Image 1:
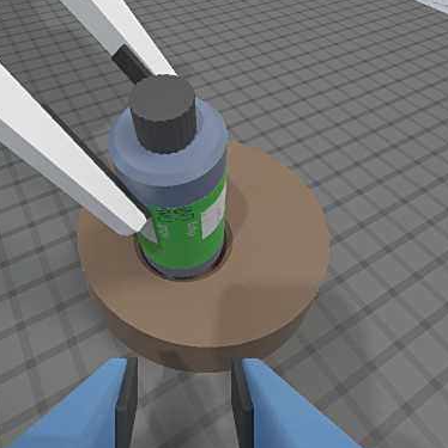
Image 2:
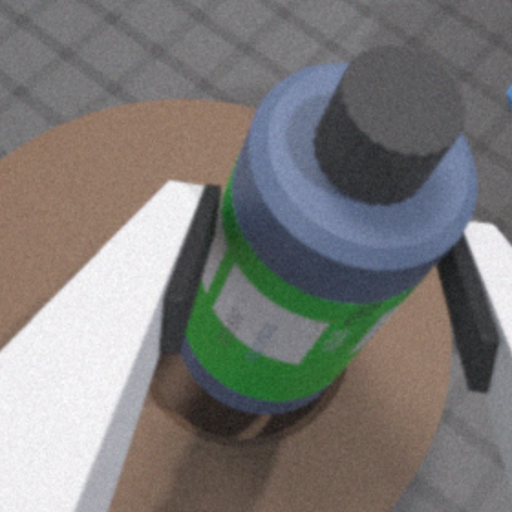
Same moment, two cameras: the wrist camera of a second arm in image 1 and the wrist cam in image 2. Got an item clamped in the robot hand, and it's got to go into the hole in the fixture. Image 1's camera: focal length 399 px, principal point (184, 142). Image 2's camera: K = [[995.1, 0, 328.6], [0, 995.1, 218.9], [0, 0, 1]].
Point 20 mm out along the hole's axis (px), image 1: (184, 202)
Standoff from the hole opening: 2 mm

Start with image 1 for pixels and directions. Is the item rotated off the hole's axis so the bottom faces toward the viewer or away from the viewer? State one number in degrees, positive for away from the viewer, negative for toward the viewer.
9

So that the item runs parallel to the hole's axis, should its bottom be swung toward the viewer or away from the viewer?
Toward
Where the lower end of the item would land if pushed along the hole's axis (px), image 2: (258, 339)
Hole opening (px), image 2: (244, 342)
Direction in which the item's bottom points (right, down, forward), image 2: [-0.28, 0.46, 0.84]
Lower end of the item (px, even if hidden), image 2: (259, 334)
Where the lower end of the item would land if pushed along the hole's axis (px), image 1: (182, 242)
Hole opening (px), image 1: (183, 236)

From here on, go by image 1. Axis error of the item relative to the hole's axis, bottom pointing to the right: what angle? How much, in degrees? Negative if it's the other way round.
4

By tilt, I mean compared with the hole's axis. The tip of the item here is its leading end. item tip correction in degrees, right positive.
-4
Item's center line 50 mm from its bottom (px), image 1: (170, 159)

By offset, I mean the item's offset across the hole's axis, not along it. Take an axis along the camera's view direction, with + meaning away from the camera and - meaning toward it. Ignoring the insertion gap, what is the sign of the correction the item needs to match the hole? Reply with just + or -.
+

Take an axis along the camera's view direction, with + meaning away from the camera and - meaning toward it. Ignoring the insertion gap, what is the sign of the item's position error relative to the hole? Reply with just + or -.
-
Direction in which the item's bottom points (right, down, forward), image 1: [0.06, 0.62, 0.78]
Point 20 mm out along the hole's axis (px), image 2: (248, 296)
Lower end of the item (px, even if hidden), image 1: (182, 238)
